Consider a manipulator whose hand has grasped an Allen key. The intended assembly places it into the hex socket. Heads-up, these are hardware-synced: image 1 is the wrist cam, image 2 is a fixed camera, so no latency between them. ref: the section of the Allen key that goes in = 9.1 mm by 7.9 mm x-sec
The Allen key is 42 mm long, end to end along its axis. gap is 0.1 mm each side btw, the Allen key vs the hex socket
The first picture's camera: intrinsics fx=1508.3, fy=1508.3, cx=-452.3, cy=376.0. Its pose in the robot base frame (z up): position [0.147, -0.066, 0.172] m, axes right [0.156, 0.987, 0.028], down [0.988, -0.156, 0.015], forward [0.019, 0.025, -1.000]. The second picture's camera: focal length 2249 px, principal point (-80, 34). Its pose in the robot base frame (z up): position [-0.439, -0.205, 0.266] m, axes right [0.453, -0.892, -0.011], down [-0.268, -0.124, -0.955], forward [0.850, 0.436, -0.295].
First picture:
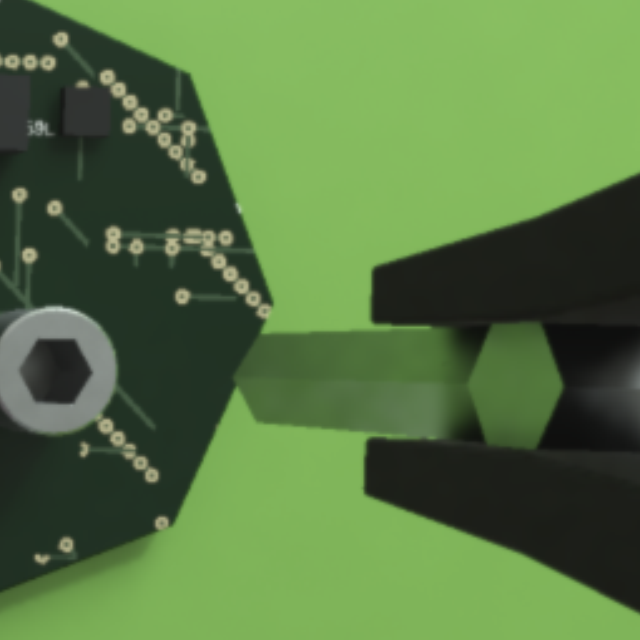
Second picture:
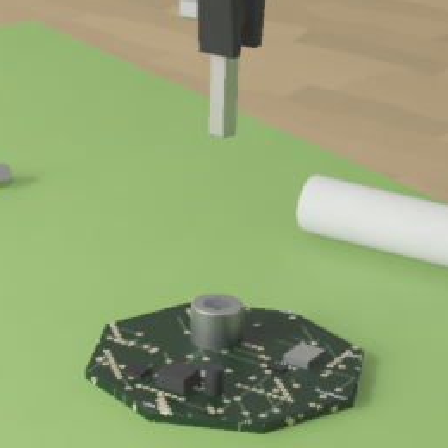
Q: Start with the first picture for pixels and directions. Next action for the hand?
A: It's lined up and straight, so slide it straight in.
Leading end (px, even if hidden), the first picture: (280, 378)
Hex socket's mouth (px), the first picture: (55, 371)
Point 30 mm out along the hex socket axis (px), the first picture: (159, 374)
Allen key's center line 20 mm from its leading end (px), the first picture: (416, 382)
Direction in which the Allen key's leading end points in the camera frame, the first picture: [-0.03, -0.01, 1.00]
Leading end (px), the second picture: (222, 133)
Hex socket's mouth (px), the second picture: (217, 303)
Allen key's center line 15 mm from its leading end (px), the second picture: (224, 85)
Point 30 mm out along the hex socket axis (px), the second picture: (220, 211)
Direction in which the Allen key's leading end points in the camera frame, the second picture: [0.01, 0.95, 0.30]
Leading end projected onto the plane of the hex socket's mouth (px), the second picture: (217, 303)
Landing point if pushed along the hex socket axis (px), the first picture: (55, 371)
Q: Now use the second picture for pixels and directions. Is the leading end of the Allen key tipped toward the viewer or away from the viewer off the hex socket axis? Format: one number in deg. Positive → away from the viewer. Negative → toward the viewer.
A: 0
